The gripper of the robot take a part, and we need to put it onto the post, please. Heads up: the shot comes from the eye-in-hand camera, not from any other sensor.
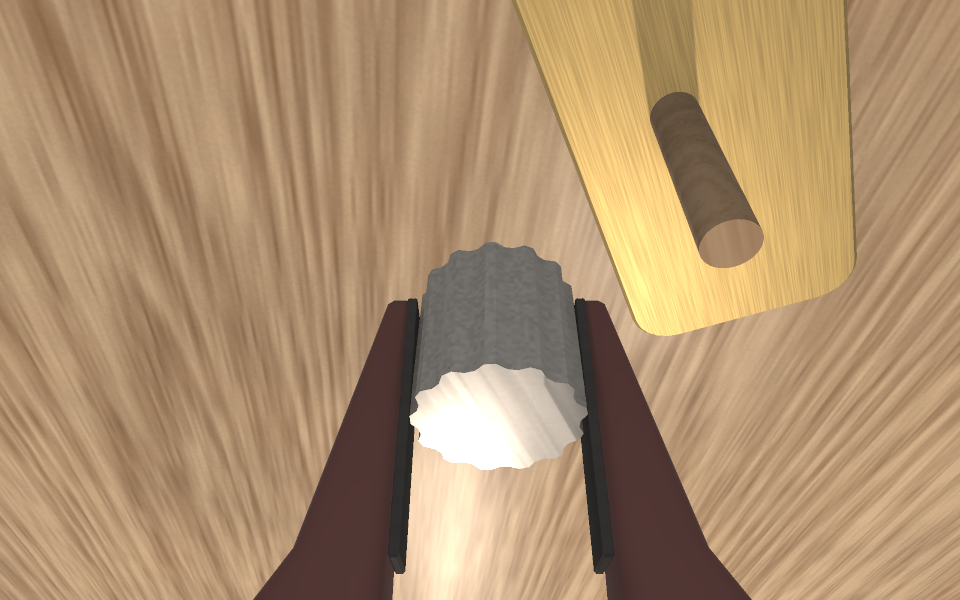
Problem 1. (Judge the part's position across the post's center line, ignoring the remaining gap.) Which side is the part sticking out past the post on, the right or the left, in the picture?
left

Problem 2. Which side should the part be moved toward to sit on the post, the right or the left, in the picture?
right
